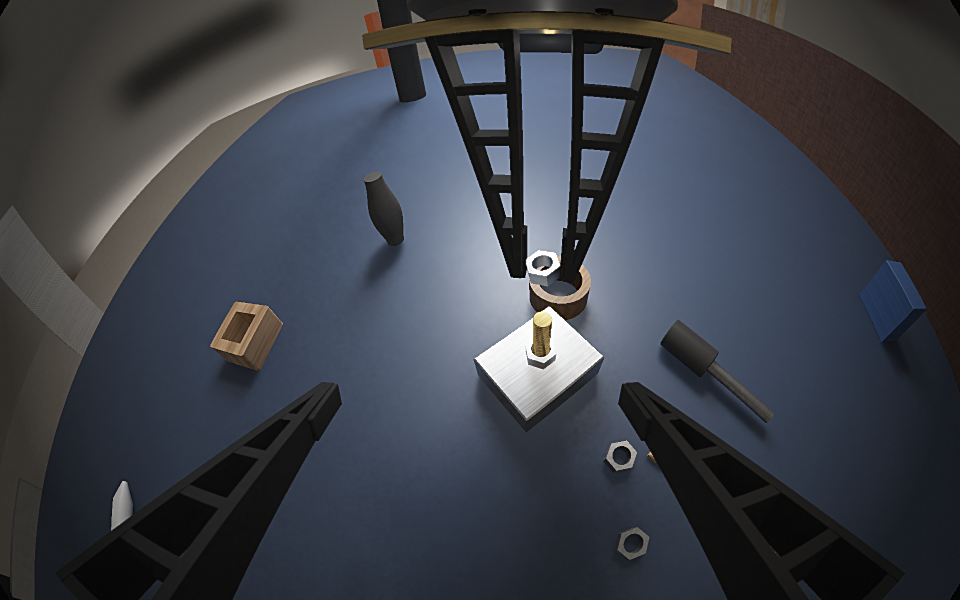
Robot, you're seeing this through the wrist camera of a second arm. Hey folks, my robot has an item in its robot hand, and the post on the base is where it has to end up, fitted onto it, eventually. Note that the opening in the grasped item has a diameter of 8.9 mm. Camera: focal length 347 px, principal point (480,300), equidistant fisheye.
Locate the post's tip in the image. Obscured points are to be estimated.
(542,319)
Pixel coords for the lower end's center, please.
(544,273)
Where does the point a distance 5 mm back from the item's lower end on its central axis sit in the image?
(542,265)
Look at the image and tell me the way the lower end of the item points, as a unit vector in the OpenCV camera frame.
[0.24, 0.61, 0.76]
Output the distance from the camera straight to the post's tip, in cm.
13.6 cm
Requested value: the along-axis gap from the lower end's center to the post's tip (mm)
3 mm
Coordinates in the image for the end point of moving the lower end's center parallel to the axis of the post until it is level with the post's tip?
(543,279)
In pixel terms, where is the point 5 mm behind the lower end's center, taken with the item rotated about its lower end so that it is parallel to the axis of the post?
(544,265)
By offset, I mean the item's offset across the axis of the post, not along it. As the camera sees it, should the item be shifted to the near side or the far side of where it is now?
the near side
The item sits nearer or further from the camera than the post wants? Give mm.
Further, 21 mm.
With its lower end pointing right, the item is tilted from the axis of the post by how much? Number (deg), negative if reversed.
+7
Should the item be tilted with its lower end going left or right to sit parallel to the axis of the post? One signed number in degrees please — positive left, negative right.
+7
